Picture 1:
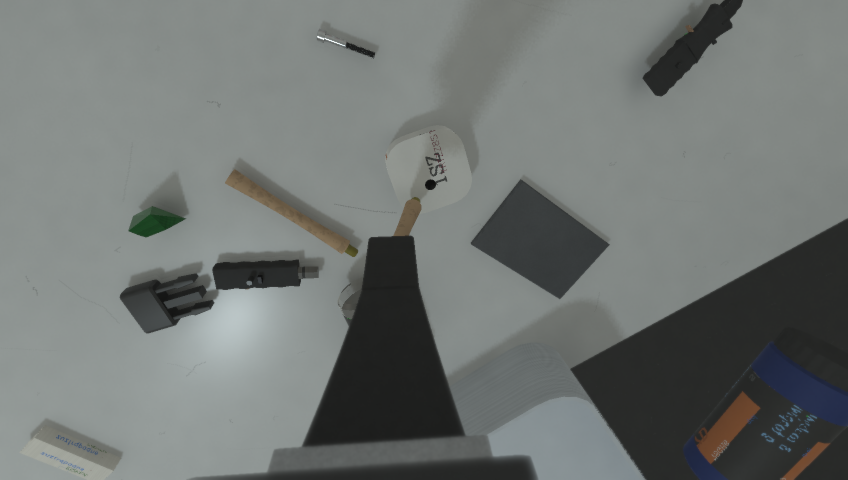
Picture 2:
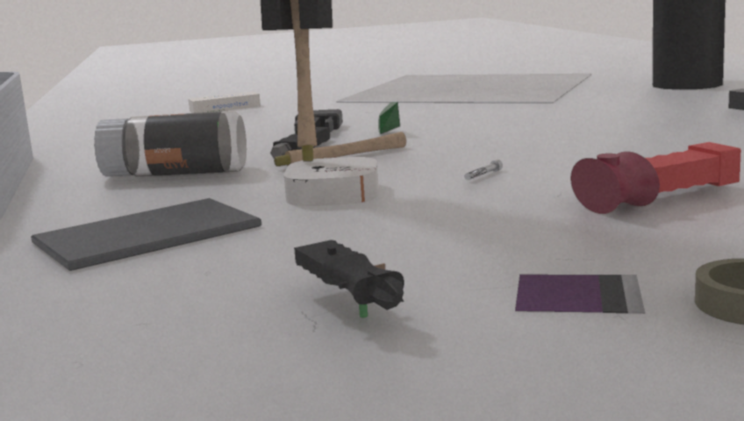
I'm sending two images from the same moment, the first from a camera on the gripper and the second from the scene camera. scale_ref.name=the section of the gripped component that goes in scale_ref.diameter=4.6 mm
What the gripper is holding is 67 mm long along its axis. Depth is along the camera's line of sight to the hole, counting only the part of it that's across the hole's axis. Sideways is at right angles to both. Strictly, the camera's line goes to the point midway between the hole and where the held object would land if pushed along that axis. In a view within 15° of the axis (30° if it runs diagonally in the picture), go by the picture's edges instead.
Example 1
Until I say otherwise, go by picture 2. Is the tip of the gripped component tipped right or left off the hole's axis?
Left

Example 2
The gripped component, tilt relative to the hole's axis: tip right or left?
Left

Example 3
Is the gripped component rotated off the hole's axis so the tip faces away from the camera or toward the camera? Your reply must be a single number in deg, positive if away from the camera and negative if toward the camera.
-18.6

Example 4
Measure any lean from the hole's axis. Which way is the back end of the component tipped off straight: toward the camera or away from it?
The back end is tipped away from the camera.

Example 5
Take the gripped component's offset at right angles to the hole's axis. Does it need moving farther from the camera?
No.

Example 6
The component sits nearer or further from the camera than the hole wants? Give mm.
Further, 9.3 mm.

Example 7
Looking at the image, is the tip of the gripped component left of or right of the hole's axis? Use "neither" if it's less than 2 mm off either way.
Left

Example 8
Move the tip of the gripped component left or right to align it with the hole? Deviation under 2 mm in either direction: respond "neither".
Right
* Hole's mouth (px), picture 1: (430, 184)
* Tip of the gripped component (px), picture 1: (415, 200)
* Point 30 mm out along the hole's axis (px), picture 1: (442, 207)
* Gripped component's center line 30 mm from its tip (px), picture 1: (402, 233)
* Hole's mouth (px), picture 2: (318, 167)
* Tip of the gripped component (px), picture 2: (308, 161)
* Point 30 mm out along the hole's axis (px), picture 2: (312, 90)
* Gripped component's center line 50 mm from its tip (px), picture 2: (301, 37)
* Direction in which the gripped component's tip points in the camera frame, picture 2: [0.06, 1.00, -0.06]
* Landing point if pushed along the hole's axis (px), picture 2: (308, 163)
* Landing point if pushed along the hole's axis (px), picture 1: (415, 200)
